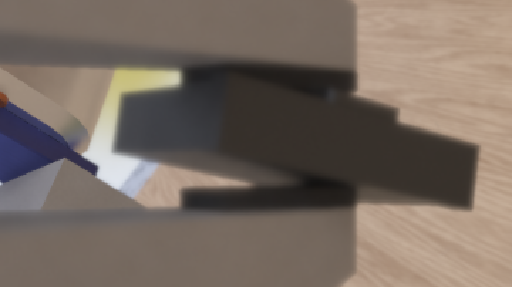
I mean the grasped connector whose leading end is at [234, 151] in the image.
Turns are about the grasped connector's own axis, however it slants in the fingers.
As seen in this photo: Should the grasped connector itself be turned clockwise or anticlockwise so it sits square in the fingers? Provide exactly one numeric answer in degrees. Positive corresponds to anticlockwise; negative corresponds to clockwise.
11

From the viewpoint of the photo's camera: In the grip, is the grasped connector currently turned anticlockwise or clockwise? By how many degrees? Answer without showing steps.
clockwise, 11°
